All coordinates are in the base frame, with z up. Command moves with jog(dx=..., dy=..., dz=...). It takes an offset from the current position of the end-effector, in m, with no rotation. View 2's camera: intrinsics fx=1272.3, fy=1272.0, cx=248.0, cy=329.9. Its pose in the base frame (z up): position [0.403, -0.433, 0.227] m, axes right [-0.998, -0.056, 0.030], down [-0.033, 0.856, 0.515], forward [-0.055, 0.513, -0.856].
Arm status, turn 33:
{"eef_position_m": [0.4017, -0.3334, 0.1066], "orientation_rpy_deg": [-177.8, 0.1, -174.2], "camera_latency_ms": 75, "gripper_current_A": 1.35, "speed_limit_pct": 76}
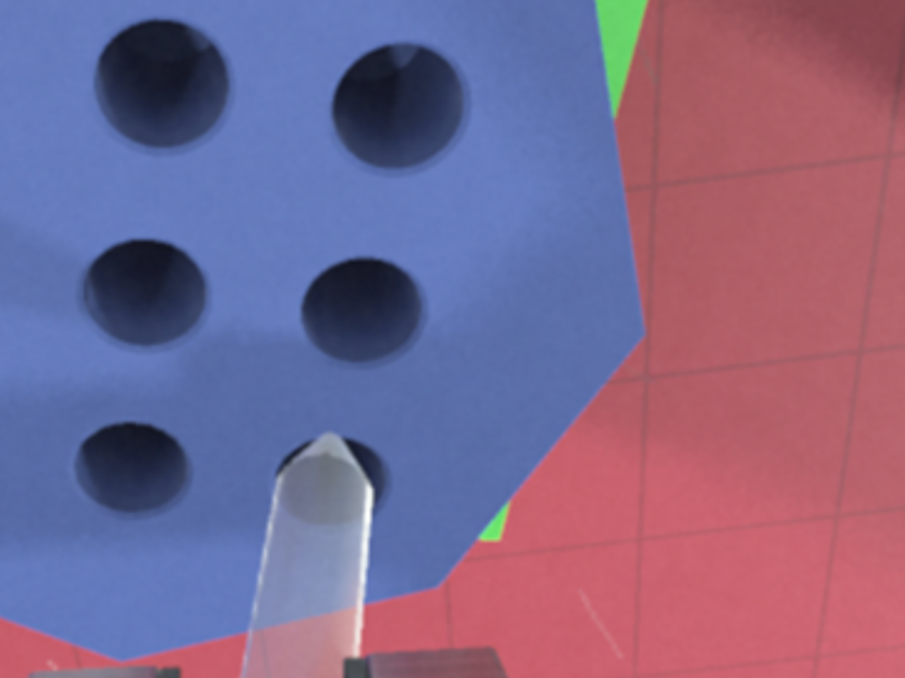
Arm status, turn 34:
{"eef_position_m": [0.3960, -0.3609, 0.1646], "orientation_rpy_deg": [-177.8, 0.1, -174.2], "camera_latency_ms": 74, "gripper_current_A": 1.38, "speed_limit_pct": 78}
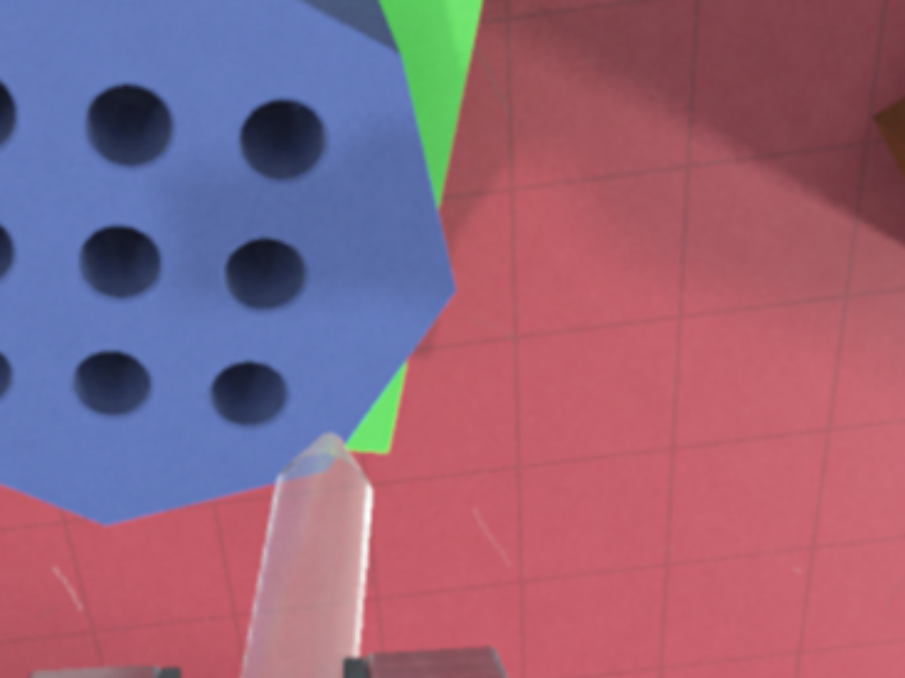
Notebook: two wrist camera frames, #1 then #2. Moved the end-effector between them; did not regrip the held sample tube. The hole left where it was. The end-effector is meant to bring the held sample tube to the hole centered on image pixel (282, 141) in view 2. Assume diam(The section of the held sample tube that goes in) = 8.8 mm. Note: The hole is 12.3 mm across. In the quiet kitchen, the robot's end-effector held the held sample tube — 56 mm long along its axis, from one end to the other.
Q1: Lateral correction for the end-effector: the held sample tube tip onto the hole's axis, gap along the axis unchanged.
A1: jog(dx=0.0012, dy=-0.0028, dz=0.0000)
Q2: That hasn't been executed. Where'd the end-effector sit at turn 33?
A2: [0.4017, -0.3334, 0.1066]
